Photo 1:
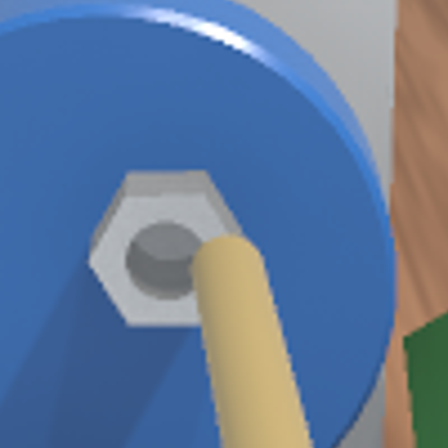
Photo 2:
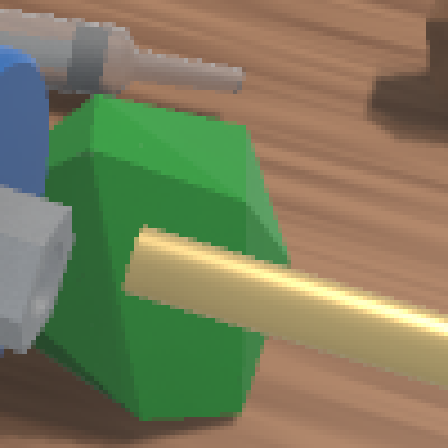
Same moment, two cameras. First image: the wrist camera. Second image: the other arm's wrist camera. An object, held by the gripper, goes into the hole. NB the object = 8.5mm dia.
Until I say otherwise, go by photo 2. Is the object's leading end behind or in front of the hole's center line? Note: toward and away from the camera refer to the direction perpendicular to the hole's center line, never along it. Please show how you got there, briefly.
Photo 2: leading end at (133, 259), hole at (47, 281)
Photo 1: leading end at (227, 269), hole at (166, 261)
Let g be the gap along the axis, d the offset away from photo 2's camera, and s the offset downward in photo 2
s ≈ -5.9 mm
In photo 2 it looks 9.1 mm out along the axis: 0.98 g + 0.2 d = 9.1
In photo 1 it looks 7.1 mm across the axis (right is positive): 0.86 d - 0.52 s = 7.1
Solving: g = 8.3 mm, d = 4.7 mm
Final answer: behind

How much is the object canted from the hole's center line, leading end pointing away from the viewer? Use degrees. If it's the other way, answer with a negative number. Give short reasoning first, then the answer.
If it were straight, the object would be seen about 81° from end-on
It's seen about 85° from end-on
Its tail end leans 85 - 81 = 4° away from the viewer, so its leading end points toward the viewer
Final answer: -4

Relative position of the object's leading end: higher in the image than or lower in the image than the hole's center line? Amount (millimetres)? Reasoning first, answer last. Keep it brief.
Leading end at (133, 259), hole at (47, 281)
Gap along the axis ≈ 8.4 mm
Pushed straight in, it lands at (70, 238)
Its miss has a component of 47.7 px toward the top of the picture
Scale that way ≈ 8.14 px/mm
Offset = 47.7 / 8.14 = 5.9 mm
Final answer: 5.9 mm higher

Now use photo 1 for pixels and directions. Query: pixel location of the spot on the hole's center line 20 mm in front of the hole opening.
(162, 320)

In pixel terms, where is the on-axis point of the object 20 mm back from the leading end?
(242, 336)

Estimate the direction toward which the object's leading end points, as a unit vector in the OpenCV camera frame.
[-0.09, -0.48, 0.87]

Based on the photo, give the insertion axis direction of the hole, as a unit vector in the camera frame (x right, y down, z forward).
[-0.01, -0.46, 0.89]

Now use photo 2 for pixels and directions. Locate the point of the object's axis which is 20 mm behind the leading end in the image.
(292, 306)

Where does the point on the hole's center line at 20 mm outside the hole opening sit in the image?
(204, 332)

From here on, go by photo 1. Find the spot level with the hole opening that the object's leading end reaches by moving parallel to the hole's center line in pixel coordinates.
(227, 246)
